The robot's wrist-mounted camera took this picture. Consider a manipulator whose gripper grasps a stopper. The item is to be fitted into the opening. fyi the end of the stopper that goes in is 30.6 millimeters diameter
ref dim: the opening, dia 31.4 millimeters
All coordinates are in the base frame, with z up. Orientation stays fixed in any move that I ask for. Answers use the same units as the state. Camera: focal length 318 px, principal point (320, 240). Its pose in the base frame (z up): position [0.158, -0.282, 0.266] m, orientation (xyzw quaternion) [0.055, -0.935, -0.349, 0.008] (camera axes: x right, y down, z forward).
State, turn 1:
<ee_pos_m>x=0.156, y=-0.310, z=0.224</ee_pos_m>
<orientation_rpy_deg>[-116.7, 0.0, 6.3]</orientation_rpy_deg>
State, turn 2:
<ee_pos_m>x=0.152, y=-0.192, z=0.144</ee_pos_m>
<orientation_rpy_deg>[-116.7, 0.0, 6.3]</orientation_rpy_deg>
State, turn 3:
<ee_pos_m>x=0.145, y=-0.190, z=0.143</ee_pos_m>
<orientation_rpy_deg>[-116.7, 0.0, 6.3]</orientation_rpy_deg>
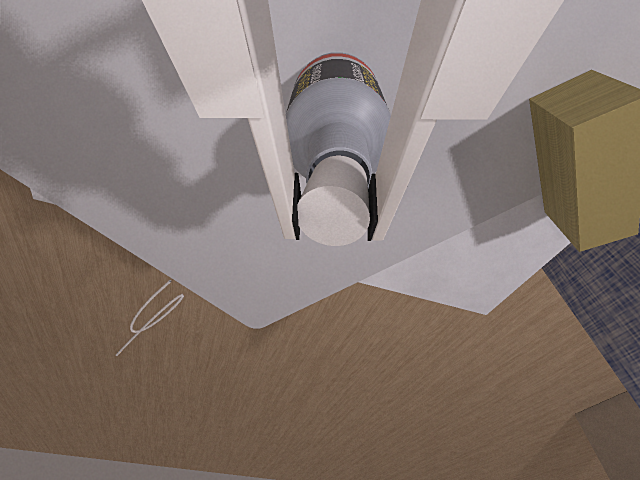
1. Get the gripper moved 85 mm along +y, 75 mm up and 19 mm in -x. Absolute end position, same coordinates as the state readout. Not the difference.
x=0.126, y=-0.105, z=0.218
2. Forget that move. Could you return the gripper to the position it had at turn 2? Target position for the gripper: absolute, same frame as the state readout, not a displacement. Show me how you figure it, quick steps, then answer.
Now at x=0.145, y=-0.190, z=0.143
Move by x=0.007, y=-0.002, z=0.001
x: 0.145 + 0.007 = 0.152
y: -0.190 - 0.002 = -0.192
z: 0.143 + 0.001 = 0.144
Answer: x=0.152, y=-0.192, z=0.144
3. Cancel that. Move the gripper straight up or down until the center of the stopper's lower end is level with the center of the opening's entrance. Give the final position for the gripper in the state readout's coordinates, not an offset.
x=0.145, y=-0.190, z=0.141
